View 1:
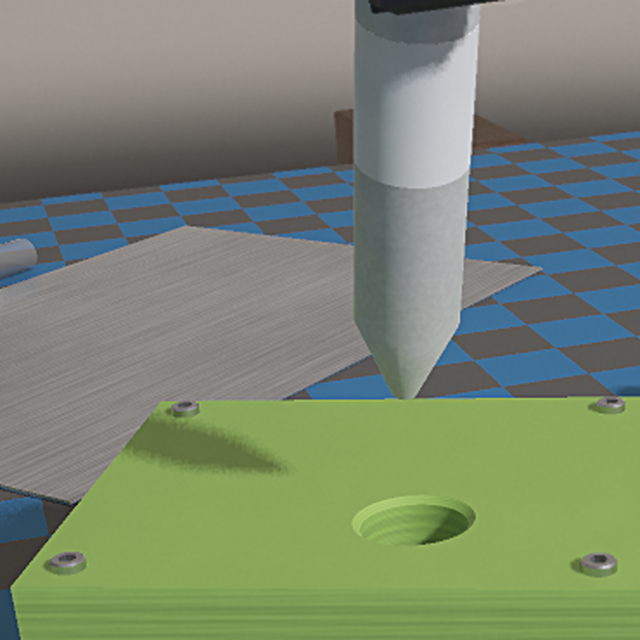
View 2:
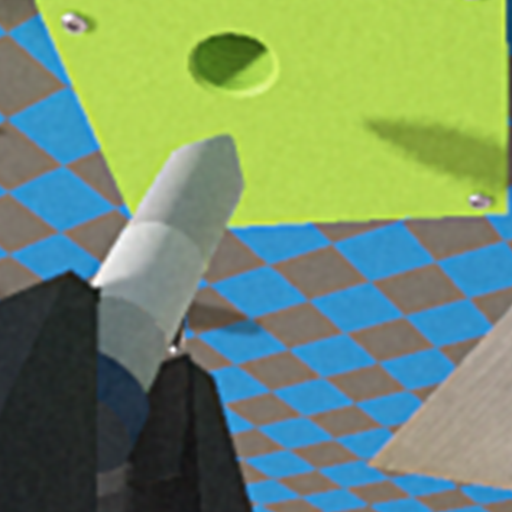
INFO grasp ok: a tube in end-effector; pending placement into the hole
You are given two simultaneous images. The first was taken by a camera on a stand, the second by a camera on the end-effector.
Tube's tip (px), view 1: (404, 392)
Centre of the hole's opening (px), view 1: (413, 519)
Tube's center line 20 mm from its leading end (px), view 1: (408, 255)
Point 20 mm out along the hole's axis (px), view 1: (403, 372)
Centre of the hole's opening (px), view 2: (233, 66)
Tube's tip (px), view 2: (225, 141)
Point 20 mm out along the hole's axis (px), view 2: (221, 151)
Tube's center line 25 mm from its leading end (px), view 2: (177, 228)
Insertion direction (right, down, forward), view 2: [0.04, -0.87, 0.49]
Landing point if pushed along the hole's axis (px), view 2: (235, 68)
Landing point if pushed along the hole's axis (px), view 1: (412, 517)
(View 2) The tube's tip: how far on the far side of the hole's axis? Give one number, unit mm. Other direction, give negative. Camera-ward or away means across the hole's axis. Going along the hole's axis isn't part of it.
0.6
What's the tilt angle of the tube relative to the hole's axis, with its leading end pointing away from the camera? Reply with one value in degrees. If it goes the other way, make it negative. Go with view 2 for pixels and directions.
15.0
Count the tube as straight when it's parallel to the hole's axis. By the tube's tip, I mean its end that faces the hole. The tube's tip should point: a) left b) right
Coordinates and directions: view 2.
a
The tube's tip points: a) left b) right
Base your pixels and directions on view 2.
b
